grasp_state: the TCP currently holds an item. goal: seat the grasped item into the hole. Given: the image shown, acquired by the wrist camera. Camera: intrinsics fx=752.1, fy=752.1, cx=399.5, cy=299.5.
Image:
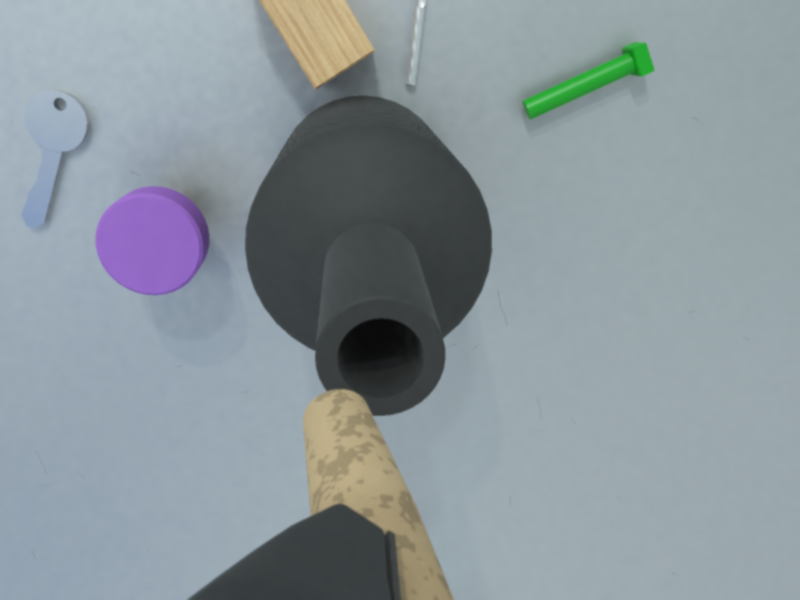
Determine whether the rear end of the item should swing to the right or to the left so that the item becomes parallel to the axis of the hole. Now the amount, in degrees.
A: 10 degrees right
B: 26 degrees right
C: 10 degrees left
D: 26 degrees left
C
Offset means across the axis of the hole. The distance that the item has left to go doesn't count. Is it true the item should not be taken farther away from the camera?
Yes
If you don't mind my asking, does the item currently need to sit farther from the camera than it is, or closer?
closer
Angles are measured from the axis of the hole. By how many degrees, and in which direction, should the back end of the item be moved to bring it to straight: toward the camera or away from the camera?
7°, toward the camera
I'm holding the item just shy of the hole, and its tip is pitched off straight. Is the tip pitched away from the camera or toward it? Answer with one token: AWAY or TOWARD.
TOWARD
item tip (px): (336, 417)
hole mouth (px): (380, 358)
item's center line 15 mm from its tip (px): (354, 484)
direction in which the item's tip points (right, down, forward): [-0.23, -0.43, 0.87]
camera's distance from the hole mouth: 11.6 cm
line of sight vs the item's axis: 36 degrees
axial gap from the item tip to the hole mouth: 9 mm
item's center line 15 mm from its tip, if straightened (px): (334, 474)
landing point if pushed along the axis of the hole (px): (337, 391)
